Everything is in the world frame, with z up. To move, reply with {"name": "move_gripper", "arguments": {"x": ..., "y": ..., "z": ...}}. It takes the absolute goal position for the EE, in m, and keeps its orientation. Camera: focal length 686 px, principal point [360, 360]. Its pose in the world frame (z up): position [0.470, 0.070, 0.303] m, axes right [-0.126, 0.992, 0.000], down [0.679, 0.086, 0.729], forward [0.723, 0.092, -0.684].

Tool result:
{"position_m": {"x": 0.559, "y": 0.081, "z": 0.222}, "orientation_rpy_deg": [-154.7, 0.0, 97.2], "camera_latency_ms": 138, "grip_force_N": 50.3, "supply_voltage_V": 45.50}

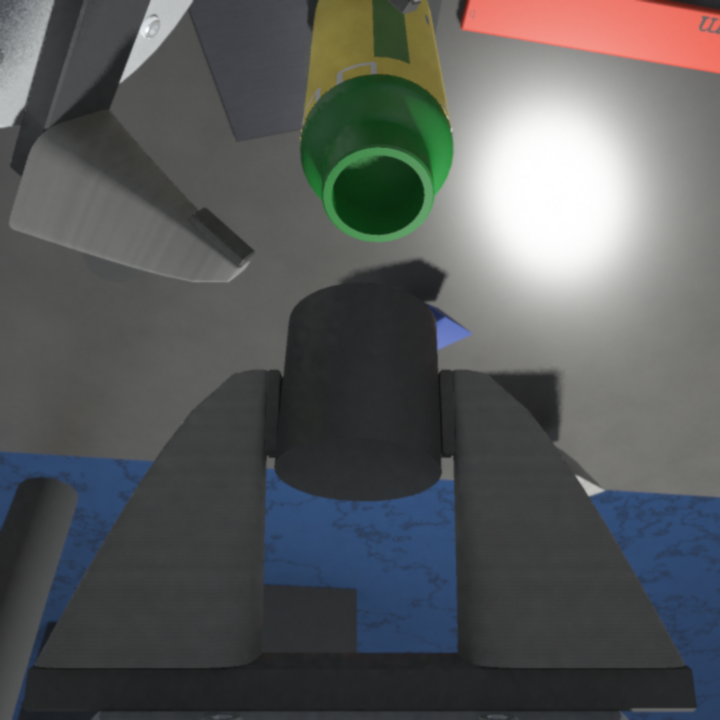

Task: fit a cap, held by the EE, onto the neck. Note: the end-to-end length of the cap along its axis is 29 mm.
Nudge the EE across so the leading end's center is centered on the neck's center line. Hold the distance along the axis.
{"name": "move_gripper", "arguments": {"x": 0.547, "y": 0.083, "z": 0.222}}
